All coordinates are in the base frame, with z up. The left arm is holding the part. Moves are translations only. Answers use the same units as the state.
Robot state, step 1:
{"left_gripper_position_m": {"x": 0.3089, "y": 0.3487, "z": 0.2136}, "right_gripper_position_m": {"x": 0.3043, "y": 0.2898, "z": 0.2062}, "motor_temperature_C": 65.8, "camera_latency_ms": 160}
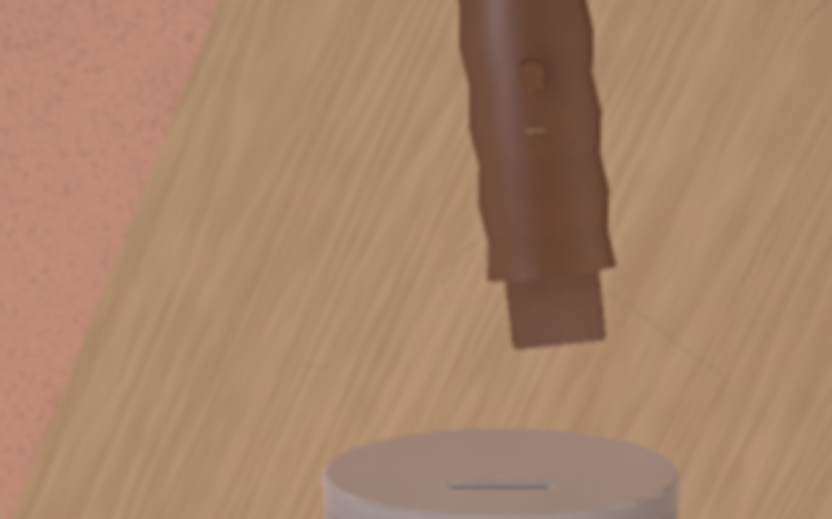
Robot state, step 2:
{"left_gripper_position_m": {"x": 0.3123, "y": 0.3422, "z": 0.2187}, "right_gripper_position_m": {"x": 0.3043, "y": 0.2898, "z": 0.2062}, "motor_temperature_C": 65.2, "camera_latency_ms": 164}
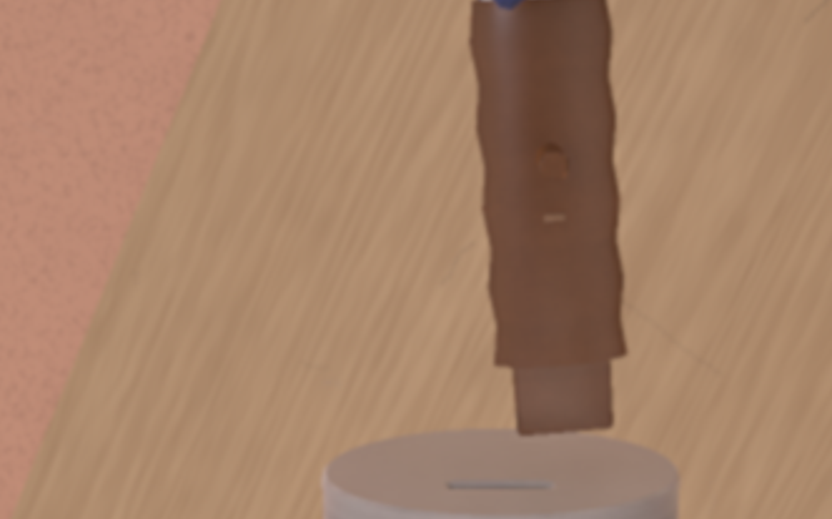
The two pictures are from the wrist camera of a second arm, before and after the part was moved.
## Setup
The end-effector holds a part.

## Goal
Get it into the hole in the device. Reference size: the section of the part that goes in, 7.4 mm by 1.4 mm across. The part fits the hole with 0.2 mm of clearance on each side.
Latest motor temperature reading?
65.2 C

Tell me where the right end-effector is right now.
{"x": 0.3043, "y": 0.2898, "z": 0.2062}

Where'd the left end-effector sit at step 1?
{"x": 0.3089, "y": 0.3487, "z": 0.2136}
